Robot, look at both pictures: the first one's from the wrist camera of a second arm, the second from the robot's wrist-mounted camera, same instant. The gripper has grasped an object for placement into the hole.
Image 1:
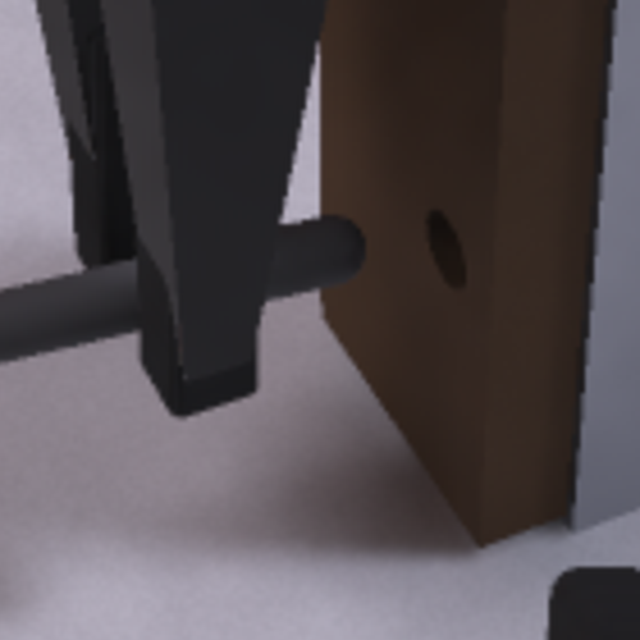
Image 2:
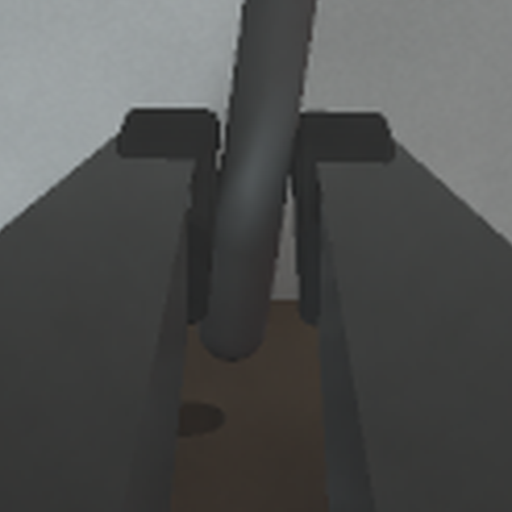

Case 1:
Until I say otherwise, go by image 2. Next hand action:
Tilt the object's back end 8° left, pivoting on its tip. Shift the object 4.4 mm left. Then push it straight in.
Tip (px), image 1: [364, 242]
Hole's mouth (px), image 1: [446, 250]
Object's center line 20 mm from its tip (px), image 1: [166, 288]
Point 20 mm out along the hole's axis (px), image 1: [259, 318]
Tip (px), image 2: [227, 357]
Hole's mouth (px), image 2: [185, 418]
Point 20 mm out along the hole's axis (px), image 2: [180, 230]
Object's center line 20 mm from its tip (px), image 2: [255, 167]
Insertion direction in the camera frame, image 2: [0.00, 0.96, 0.28]
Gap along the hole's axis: 6.6 mm
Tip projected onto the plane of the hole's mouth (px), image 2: [228, 418]
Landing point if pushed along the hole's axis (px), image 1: [425, 220]
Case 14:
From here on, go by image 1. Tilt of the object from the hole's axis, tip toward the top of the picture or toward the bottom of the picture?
Down
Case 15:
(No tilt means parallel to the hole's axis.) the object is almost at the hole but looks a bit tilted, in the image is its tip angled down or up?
its tip is angled down.
